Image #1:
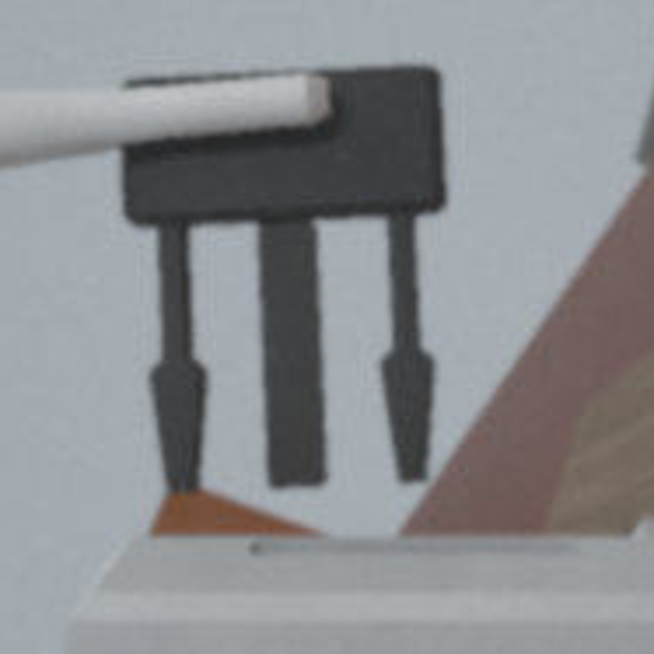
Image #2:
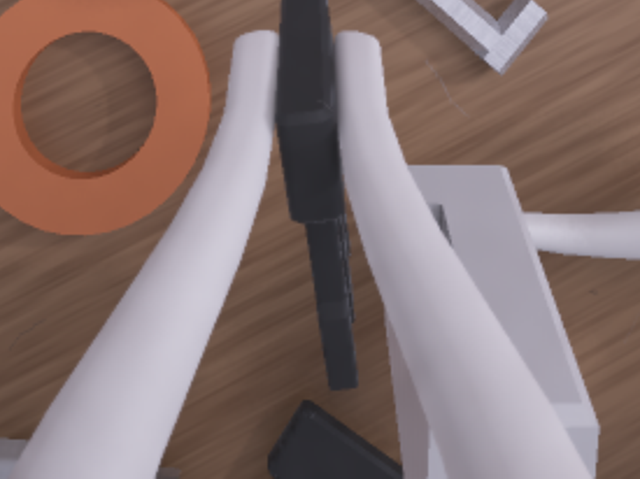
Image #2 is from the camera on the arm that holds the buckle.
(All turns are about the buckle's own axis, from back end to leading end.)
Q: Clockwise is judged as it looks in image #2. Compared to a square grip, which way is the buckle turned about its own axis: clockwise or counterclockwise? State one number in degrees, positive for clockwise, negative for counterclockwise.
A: 0
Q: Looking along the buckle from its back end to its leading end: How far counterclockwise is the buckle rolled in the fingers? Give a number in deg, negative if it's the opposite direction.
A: 0
